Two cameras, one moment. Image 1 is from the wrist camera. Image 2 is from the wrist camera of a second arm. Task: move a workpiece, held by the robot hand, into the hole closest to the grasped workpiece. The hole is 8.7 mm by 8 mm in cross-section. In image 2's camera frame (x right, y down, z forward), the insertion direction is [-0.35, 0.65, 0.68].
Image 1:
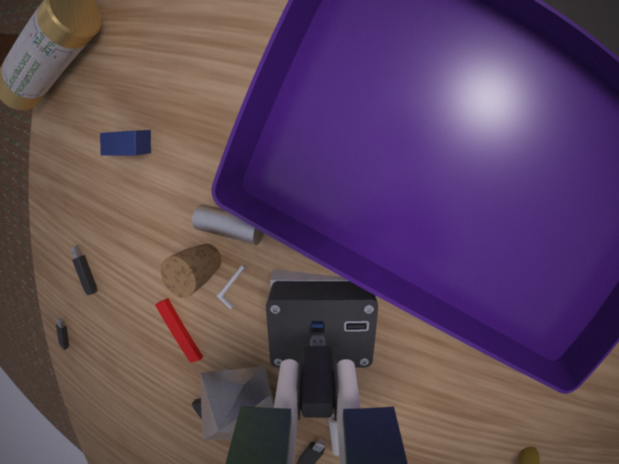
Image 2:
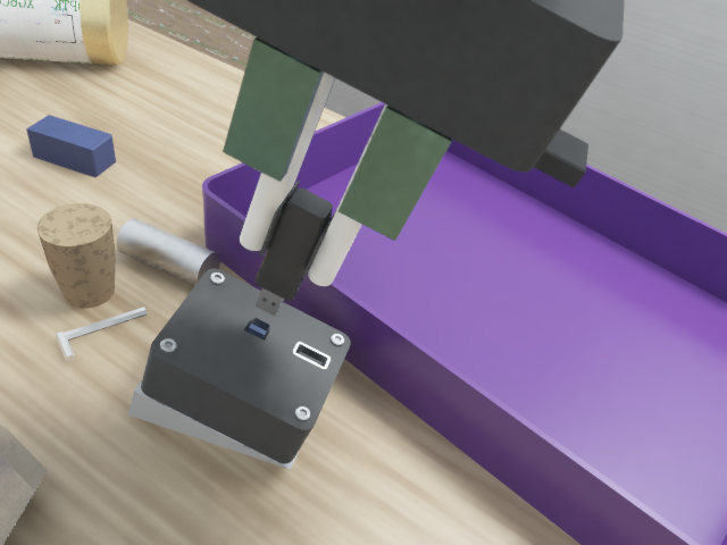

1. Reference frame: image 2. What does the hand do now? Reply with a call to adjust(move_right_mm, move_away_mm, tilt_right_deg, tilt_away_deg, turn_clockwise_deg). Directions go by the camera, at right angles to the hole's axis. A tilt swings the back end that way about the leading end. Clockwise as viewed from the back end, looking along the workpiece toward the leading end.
adjust(-0.3, -0.1, 0, 0, 0)
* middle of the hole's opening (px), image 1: (317, 326)
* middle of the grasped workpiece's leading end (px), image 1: (317, 340)
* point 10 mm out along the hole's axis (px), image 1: (317, 336)
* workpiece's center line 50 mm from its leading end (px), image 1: (317, 407)
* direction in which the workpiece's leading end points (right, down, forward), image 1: [0.02, -0.28, 0.96]
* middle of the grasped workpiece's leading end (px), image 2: (268, 305)
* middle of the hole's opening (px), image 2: (258, 328)
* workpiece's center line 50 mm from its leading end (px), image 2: (310, 207)
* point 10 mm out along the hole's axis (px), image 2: (265, 311)
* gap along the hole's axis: 14.2 mm
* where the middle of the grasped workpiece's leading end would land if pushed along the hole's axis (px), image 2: (259, 328)
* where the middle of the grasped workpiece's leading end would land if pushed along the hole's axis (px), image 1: (317, 326)
